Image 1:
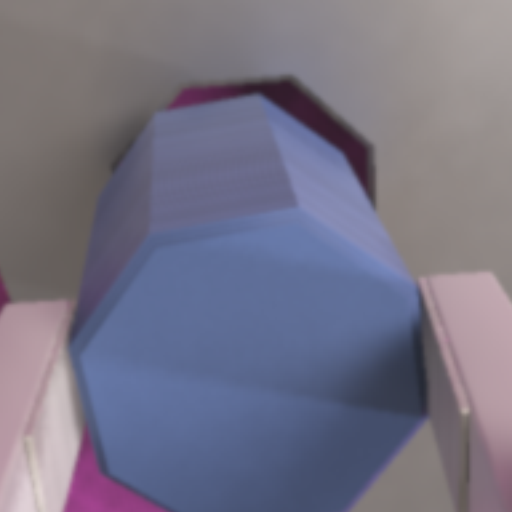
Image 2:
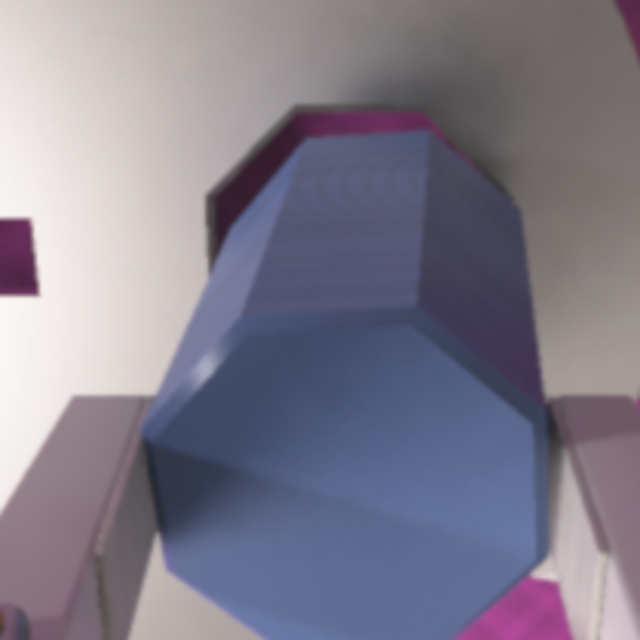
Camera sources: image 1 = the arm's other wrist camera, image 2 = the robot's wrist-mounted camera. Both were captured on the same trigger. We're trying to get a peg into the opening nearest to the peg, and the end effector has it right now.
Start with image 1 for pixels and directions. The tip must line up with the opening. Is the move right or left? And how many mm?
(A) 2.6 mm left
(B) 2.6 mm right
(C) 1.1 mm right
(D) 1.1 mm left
B
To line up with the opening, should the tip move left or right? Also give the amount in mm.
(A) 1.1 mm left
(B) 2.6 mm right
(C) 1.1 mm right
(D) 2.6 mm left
B
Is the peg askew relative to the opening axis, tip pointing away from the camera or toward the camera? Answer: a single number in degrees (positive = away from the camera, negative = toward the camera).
3
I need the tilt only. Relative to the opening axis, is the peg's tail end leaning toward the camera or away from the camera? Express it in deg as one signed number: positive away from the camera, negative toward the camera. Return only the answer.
-3
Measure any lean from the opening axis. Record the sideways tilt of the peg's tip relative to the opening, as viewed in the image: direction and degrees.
Left, 4°
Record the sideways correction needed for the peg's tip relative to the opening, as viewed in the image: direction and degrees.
Right, 4°
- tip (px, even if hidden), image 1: [228, 220]
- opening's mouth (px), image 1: [246, 207]
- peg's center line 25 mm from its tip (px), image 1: [237, 281]
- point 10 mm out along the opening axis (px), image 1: [245, 231]
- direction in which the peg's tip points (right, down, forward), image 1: [-0.06, -0.40, 0.91]
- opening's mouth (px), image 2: [358, 258]
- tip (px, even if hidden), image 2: [379, 271]
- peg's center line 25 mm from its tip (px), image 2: [367, 355]
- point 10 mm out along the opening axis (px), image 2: [359, 284]
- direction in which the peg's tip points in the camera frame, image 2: [0.08, -0.49, 0.87]
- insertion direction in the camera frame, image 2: [0.01, -0.45, 0.89]
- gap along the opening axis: 5.1 mm
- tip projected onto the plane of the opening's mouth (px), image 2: [379, 258]
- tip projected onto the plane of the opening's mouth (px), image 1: [228, 208]
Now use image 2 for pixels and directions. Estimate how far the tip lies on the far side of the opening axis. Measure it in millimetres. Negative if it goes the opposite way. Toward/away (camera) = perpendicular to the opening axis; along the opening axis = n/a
0.1
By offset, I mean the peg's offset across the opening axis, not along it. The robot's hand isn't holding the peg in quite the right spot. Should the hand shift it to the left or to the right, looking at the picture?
It should shift it to the left.
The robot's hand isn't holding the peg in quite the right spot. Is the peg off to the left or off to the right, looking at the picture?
It's off to the right.
